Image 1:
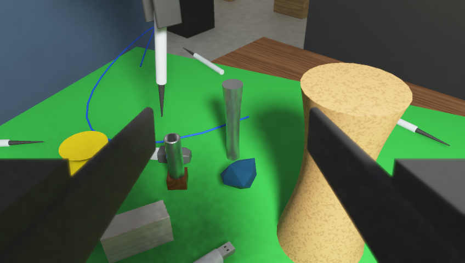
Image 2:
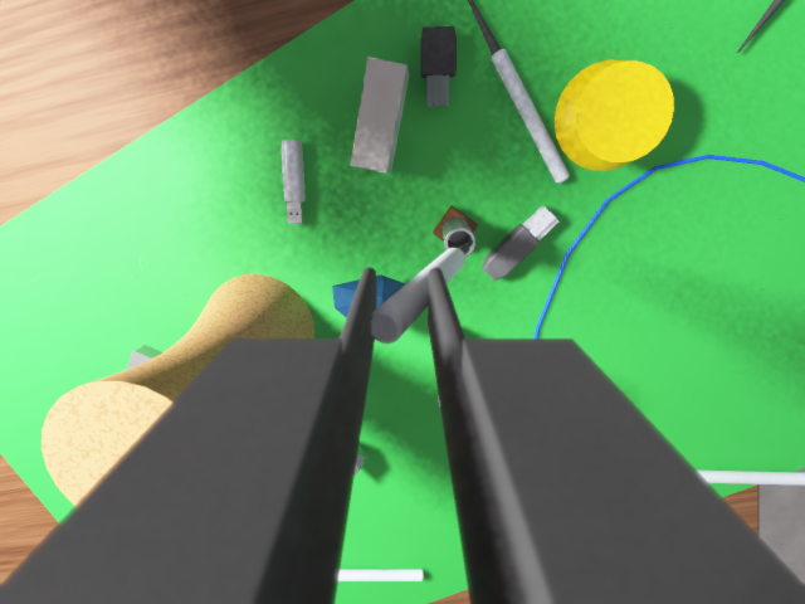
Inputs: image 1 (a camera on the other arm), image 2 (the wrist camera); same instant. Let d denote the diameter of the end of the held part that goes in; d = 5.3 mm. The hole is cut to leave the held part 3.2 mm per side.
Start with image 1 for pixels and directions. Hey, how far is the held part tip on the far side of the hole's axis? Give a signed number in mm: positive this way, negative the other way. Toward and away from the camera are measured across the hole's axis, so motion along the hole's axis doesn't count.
+2

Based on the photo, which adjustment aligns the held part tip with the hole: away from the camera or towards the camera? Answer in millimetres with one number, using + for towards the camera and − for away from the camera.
+2

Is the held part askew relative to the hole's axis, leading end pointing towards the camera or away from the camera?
away

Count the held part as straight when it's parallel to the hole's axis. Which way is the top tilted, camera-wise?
Toward the camera.

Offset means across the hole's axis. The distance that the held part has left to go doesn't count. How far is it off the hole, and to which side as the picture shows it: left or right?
6 mm to the left

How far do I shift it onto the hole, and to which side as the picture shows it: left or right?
6 mm to the right

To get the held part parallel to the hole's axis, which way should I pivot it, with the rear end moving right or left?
left

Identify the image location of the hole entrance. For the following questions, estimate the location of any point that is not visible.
(171, 137)

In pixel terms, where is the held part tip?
(161, 116)

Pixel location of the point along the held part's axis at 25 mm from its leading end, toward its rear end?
(161, 94)

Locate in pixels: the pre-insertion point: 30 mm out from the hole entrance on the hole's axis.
(167, 108)

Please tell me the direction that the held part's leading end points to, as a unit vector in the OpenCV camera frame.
[-0.14, 0.66, 0.74]

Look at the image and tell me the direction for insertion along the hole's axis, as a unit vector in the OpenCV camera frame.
[0.01, 0.80, 0.60]

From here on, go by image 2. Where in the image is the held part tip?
(472, 241)

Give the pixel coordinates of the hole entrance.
(460, 243)

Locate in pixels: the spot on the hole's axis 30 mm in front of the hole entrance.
(464, 255)

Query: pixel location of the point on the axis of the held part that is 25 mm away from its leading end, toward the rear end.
(461, 252)

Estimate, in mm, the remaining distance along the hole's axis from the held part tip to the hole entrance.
22 mm

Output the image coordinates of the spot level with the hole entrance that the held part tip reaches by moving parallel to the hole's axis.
(468, 233)

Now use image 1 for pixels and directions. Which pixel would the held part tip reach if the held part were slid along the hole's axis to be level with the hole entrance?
(165, 137)

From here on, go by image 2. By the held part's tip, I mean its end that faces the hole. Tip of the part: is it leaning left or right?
Right.

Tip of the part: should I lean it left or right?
Left.
